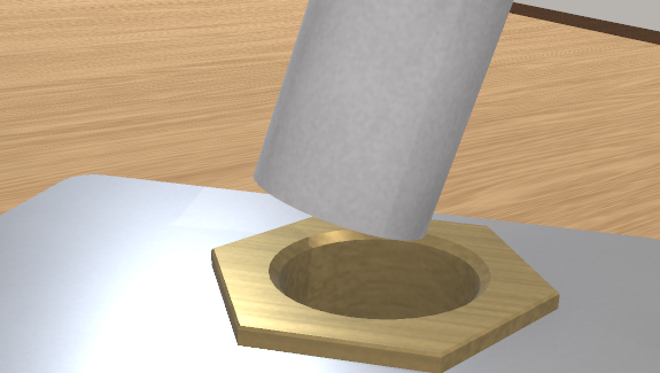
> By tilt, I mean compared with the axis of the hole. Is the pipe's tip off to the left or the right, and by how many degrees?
The left, 18°

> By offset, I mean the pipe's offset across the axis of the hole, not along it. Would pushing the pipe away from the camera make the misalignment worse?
No

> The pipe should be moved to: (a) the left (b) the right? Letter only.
b

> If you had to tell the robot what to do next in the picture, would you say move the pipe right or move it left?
I'd say move it right.

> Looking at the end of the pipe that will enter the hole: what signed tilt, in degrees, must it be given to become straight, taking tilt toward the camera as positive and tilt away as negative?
-7°
